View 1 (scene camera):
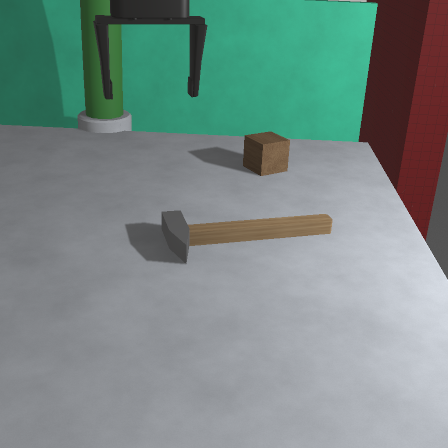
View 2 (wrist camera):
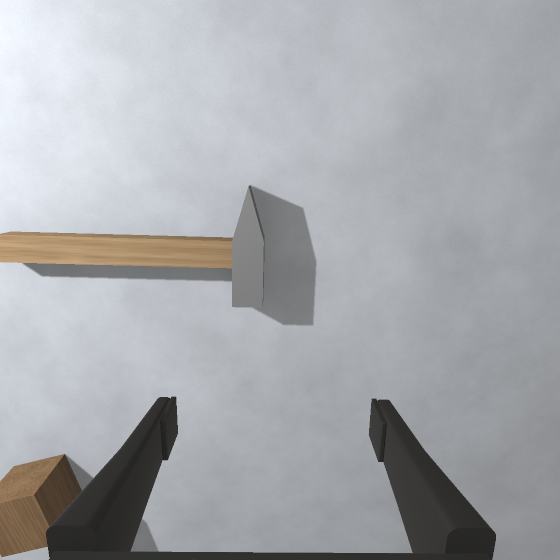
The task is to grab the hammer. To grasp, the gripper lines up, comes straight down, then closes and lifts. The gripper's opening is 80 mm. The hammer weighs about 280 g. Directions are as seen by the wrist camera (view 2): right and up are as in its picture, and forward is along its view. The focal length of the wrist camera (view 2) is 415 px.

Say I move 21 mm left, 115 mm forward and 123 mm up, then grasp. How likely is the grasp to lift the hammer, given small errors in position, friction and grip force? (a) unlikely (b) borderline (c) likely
b

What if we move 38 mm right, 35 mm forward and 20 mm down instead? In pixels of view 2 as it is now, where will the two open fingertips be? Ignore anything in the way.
(270, 431) and (429, 433)

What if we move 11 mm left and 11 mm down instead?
(151, 440) and (344, 442)

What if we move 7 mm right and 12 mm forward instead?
(199, 405) and (378, 407)

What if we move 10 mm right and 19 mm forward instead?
(209, 401) and (383, 403)
